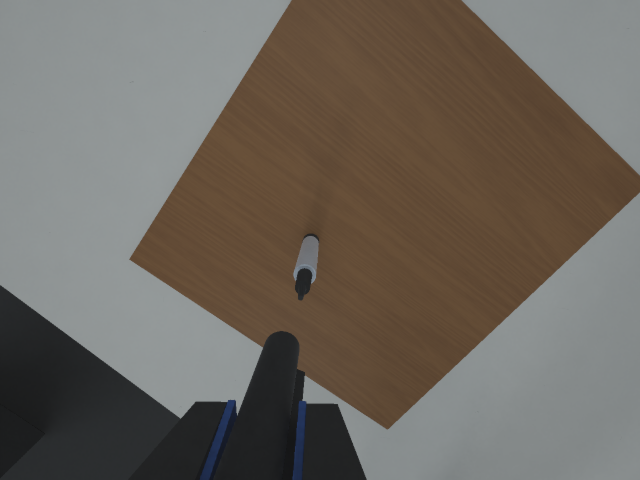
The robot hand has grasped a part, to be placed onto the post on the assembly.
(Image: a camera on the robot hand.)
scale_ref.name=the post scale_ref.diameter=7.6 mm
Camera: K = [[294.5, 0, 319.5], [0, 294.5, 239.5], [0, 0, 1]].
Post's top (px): [300, 298]
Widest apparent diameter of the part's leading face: 35 px
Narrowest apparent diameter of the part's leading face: 33 px
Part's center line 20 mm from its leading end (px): [272, 386]
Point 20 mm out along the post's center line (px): [295, 323]
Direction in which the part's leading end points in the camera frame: [0.00, -0.14, 0.99]
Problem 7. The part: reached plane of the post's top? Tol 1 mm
No
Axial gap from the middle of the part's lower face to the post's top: 30.0 mm
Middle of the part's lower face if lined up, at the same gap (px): [292, 340]
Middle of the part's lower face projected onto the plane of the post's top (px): [292, 303]
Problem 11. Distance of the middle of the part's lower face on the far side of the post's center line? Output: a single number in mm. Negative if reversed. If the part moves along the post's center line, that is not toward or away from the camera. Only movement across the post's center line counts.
3.4
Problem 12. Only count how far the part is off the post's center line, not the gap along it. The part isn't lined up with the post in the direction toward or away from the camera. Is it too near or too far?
Too far
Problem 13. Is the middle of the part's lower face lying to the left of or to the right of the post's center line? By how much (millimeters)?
Left, 2.9 mm
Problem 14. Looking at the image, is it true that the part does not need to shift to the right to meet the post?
No
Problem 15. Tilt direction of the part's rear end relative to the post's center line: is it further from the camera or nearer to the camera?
Nearer
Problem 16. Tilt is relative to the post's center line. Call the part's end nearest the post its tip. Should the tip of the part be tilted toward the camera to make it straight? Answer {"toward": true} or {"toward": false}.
{"toward": true}
